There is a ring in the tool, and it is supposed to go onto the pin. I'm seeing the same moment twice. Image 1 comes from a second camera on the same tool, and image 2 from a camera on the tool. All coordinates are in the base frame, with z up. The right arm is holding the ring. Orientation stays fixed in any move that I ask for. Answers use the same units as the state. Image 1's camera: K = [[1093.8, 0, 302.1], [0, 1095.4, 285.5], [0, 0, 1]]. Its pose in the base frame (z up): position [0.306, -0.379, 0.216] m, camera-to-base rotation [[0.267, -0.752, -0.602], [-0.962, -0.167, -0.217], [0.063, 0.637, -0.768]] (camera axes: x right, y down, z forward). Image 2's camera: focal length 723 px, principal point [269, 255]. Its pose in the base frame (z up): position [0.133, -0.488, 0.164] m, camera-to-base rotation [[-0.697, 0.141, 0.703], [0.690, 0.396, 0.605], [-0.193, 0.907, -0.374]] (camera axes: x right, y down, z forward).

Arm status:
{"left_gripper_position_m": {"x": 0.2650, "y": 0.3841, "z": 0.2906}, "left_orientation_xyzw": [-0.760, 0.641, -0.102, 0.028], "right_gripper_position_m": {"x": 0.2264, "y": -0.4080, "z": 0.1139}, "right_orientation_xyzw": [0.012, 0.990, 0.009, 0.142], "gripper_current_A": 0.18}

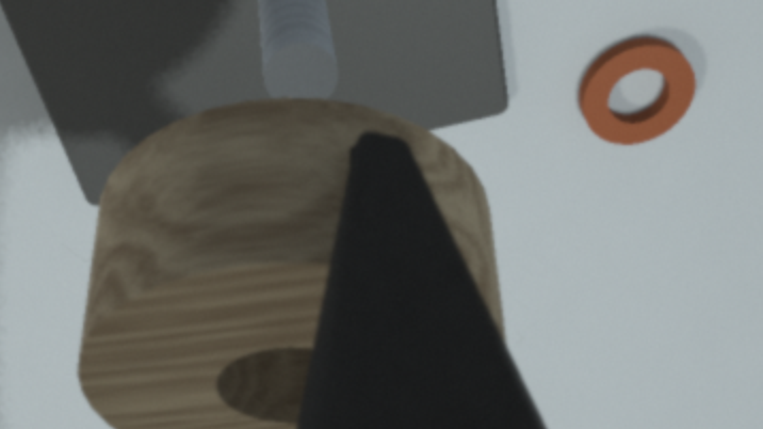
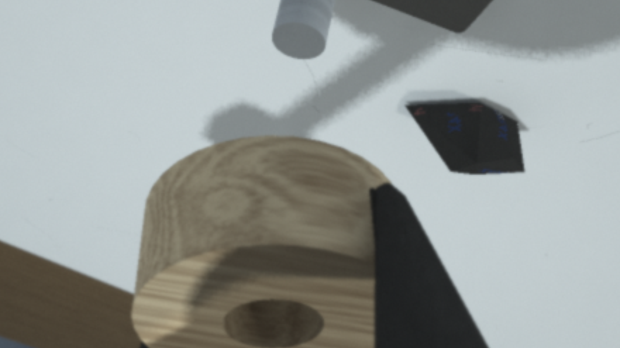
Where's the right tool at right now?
{"x": 0.2264, "y": -0.4080, "z": 0.1139}
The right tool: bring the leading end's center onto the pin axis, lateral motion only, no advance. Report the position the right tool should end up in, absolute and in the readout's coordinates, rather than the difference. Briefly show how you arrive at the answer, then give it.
Now at {"x": 0.2264, "y": -0.4080, "z": 0.1139}
Move by {"x": 0.0001, "y": -0.0035, "z": 0.0000}
x: 0.2264 + 0.0001 = 0.2265
y: -0.4080 - 0.0035 = -0.4115
z: 0.1139 + 0.0000 = 0.1139
Answer: {"x": 0.2265, "y": -0.4115, "z": 0.1139}
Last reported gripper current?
0.18 A
